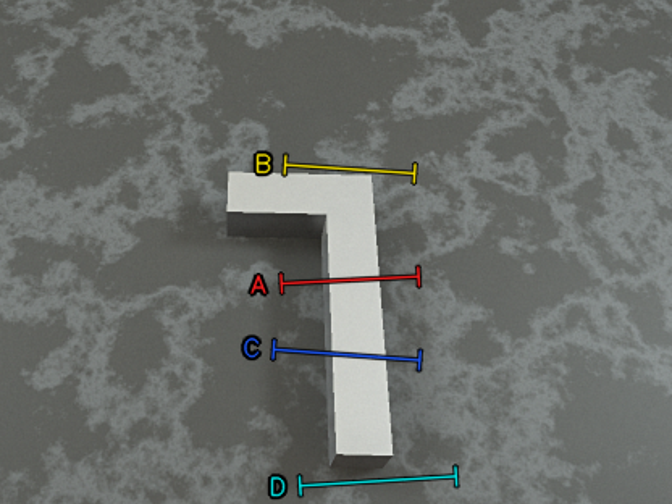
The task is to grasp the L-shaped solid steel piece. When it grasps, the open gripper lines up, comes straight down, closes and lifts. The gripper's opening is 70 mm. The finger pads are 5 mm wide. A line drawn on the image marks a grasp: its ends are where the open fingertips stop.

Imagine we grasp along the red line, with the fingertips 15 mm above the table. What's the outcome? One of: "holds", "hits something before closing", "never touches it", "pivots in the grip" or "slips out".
holds
